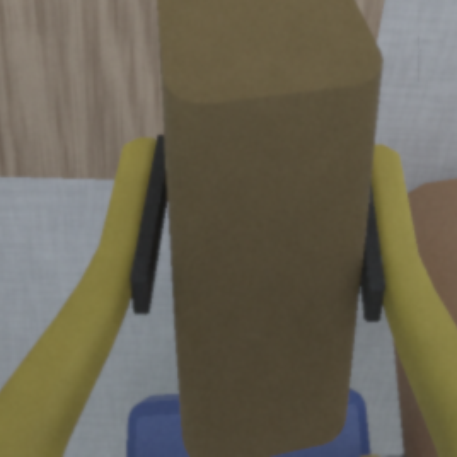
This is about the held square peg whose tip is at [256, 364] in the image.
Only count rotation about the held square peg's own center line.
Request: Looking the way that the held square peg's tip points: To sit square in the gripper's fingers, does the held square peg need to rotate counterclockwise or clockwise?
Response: Clockwise
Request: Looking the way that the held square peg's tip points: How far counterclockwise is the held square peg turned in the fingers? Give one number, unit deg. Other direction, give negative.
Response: 11.7
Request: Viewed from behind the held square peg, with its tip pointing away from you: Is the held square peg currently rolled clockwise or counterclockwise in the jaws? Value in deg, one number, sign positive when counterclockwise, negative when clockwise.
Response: 11.7
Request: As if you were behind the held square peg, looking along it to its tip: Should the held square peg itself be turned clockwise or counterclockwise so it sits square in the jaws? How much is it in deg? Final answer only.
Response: 11.7 degrees clockwise
